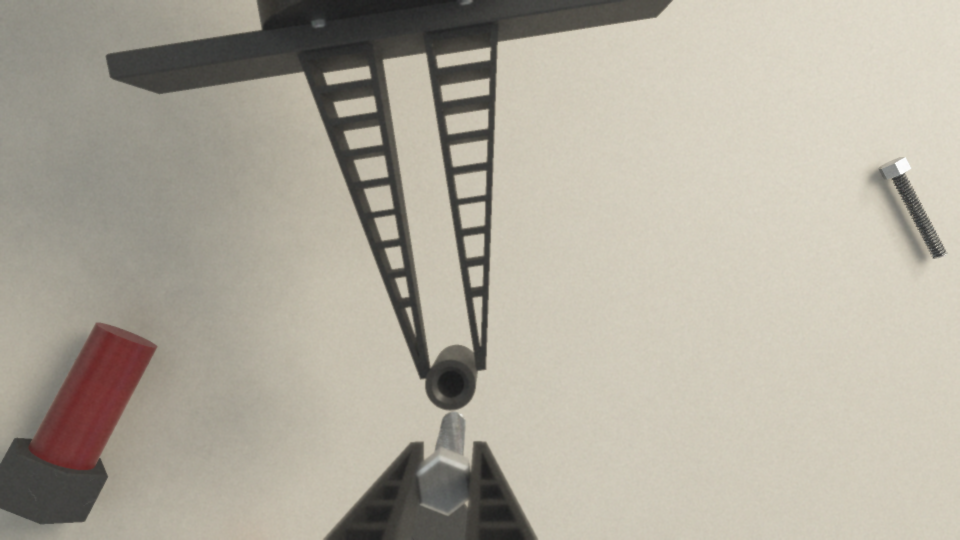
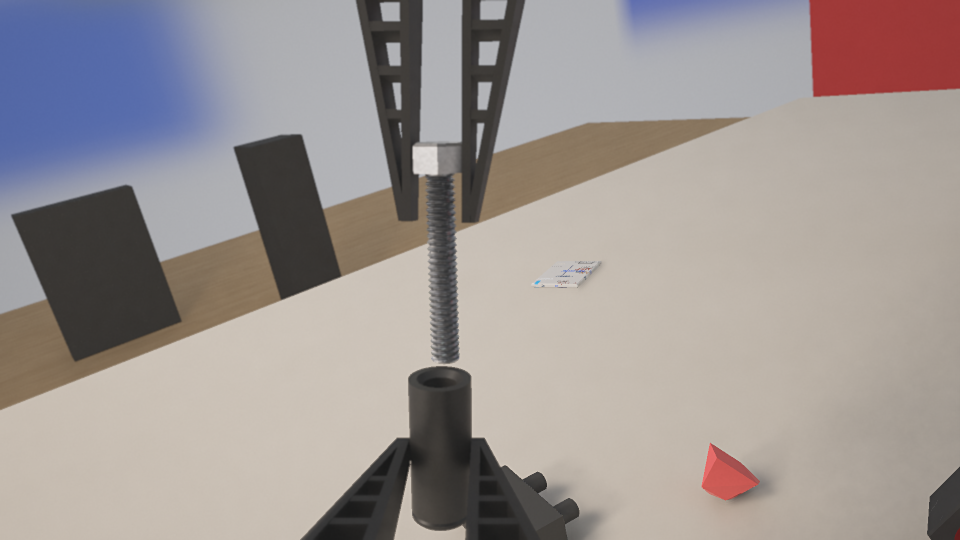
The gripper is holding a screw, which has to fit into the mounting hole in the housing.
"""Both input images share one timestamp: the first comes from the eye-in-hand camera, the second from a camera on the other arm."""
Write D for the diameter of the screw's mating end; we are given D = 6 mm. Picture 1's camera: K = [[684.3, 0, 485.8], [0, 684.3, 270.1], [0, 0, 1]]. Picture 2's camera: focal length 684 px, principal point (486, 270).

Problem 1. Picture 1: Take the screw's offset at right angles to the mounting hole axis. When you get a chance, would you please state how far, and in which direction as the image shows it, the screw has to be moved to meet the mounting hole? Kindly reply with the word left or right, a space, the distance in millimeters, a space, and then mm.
left 0.8 mm
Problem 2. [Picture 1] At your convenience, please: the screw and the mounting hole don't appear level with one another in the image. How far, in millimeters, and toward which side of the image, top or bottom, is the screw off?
Toward the bottom, 9.0 mm
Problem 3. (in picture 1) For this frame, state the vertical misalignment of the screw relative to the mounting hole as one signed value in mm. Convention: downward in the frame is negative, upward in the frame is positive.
-9.0 mm
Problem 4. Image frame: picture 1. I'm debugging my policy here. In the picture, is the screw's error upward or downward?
Downward
